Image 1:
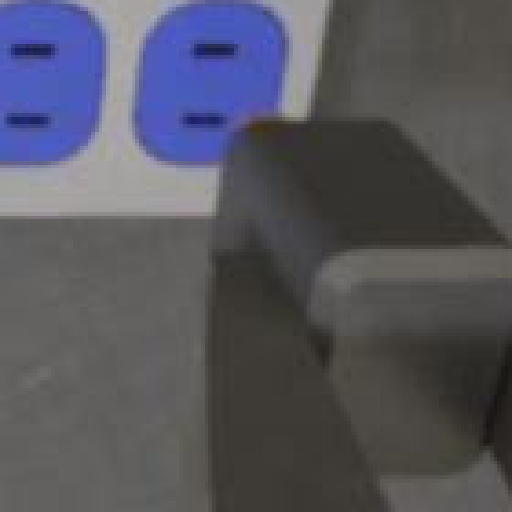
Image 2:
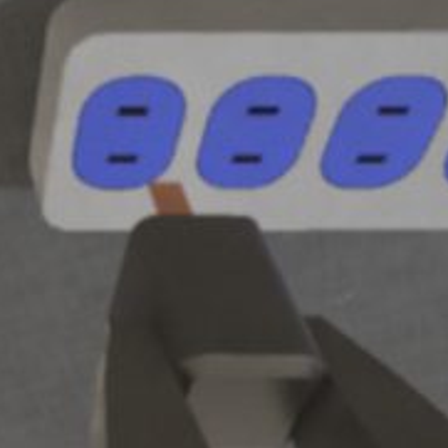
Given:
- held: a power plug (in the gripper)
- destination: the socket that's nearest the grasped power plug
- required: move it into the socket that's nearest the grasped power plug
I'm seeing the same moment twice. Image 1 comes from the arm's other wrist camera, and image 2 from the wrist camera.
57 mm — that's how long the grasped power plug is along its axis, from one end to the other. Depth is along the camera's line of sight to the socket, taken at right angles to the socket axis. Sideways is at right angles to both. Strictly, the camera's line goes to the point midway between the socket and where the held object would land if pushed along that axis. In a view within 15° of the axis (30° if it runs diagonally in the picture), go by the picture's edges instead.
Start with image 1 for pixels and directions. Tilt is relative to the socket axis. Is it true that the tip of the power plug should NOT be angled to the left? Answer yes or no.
yes
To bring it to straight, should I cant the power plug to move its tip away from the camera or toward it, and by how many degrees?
Tip toward the camera, 2°
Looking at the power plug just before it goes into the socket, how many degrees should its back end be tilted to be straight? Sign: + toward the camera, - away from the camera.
-2°
